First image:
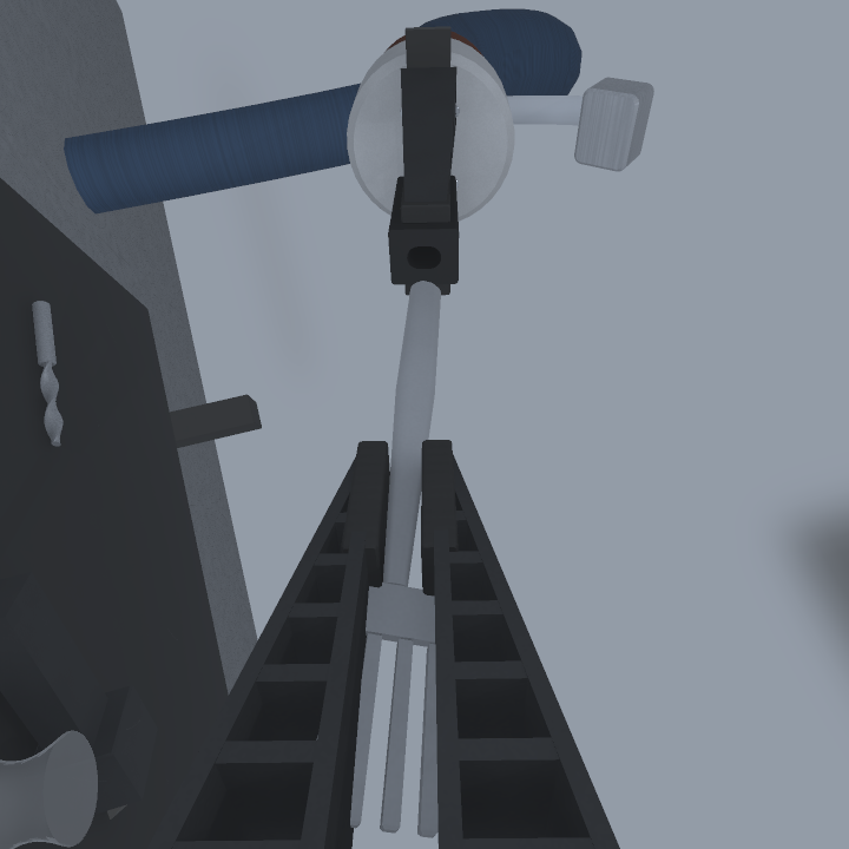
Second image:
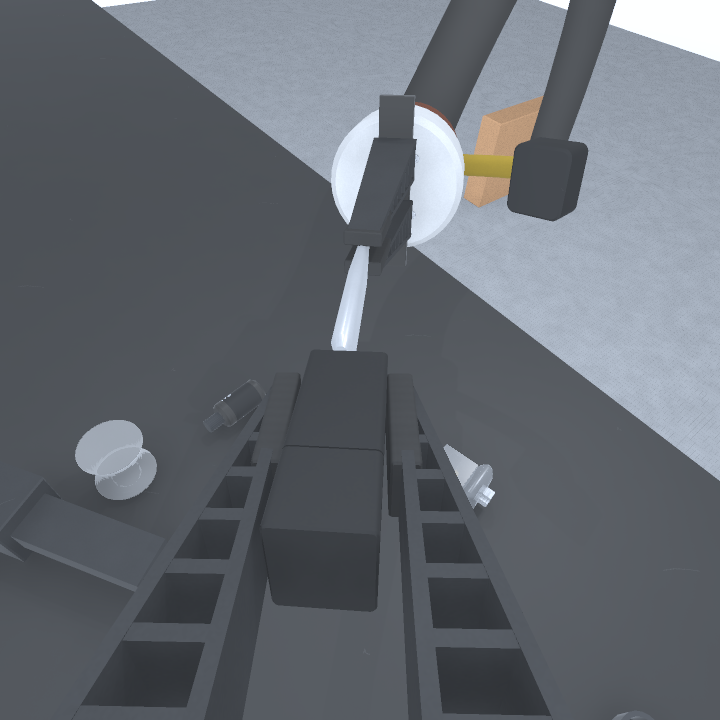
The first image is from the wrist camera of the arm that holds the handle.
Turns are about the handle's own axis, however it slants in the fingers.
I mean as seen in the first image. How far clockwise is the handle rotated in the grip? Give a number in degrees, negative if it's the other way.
+14
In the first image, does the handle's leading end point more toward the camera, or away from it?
Away
